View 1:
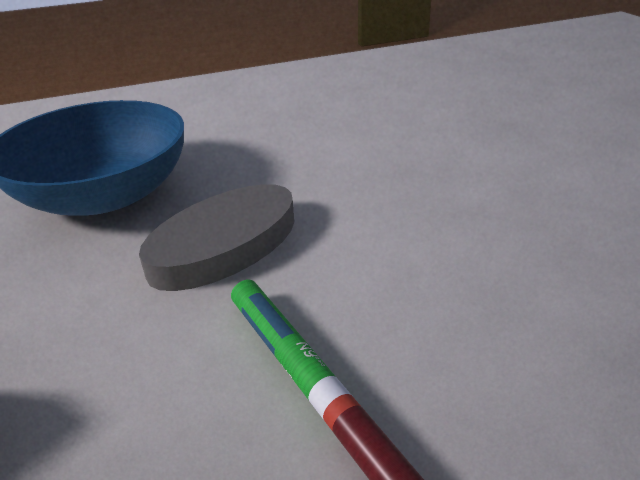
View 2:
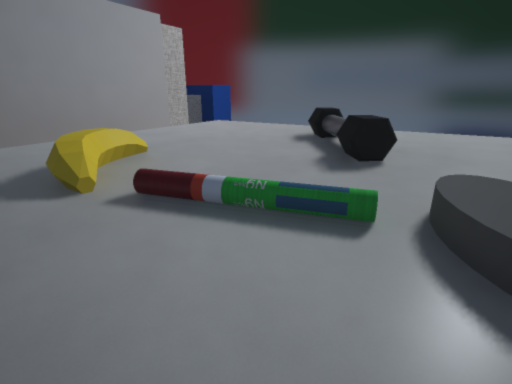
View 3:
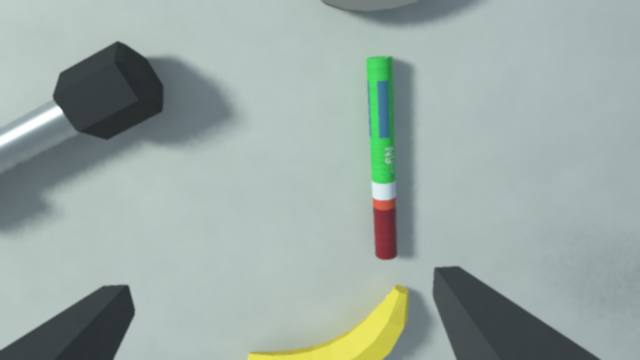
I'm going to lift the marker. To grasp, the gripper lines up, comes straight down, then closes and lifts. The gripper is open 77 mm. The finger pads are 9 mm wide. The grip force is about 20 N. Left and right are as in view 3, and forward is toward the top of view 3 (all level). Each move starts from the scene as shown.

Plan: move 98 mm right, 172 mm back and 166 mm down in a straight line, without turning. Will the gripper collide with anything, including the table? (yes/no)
yes

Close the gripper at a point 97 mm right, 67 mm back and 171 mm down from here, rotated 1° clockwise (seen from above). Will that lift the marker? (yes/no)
no

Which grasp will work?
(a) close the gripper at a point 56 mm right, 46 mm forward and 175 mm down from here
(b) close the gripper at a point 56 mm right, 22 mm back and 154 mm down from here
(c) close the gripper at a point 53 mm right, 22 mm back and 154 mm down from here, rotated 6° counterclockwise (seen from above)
(a)

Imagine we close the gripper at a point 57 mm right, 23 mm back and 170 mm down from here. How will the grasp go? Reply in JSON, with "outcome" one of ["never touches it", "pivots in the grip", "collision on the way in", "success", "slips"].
{"outcome": "success"}

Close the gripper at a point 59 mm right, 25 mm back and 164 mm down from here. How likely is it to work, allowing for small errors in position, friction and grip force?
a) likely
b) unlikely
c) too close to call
c
